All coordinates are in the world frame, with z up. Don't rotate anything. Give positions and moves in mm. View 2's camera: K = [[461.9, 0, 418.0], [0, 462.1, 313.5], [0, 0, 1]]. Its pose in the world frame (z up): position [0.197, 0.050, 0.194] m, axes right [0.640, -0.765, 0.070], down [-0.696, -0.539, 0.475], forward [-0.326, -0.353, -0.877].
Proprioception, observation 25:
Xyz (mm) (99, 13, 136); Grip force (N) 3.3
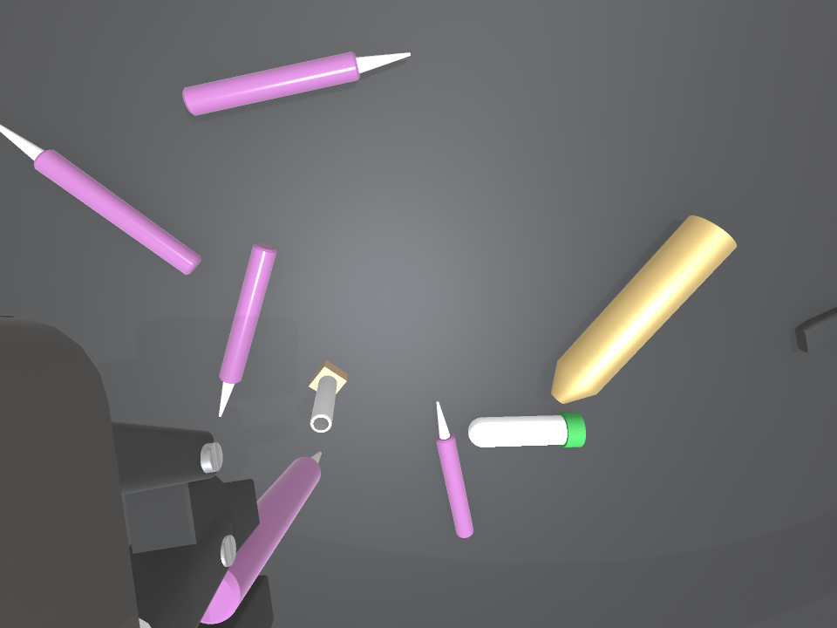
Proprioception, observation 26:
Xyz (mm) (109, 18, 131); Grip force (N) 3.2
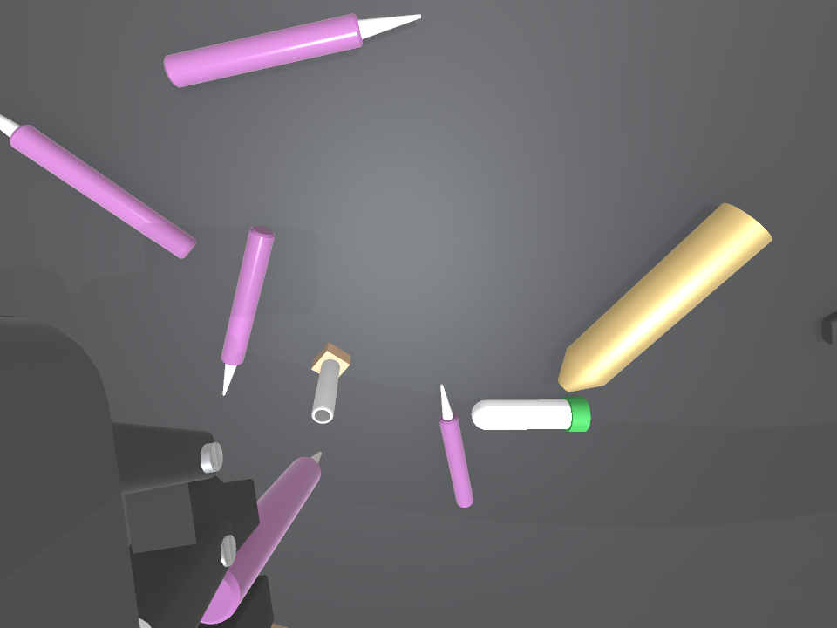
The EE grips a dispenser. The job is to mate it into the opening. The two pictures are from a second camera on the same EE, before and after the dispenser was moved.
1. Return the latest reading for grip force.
3.2 N
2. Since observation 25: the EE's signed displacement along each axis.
(10, 5, -5)
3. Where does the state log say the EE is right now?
(109, 18, 131)
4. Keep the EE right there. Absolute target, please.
(109, 18, 131)
